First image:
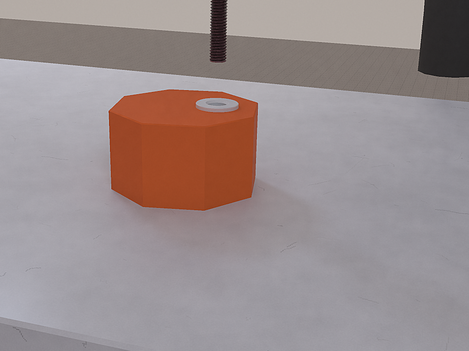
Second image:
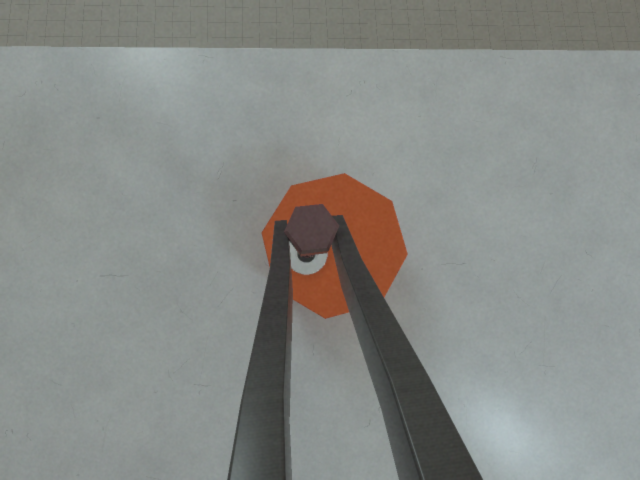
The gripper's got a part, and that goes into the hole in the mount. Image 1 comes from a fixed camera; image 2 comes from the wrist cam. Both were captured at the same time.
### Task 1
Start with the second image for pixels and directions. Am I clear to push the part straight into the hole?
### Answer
Yes. It's lined up and straight, so slide it straight in.

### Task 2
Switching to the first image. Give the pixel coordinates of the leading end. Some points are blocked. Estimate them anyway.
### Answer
(217, 61)

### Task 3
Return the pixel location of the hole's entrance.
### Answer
(217, 102)

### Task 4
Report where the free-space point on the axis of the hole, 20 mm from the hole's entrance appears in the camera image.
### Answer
(217, 74)

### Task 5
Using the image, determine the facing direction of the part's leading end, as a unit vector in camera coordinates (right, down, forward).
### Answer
[-0.03, 0.94, 0.34]

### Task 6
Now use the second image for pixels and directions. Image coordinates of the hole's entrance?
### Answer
(306, 253)

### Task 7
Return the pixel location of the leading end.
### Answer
(307, 248)

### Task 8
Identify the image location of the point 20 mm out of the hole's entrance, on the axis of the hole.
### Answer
(307, 249)

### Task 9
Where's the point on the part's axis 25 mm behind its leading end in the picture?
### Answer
(308, 242)

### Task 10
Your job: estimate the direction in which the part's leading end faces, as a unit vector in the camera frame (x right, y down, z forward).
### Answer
[-0.05, 0.13, 0.99]

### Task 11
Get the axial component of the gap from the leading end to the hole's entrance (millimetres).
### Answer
29.3

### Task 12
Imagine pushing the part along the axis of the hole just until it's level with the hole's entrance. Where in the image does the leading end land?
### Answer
(306, 253)

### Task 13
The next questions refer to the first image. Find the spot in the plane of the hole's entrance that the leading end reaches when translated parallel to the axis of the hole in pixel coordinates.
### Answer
(217, 102)
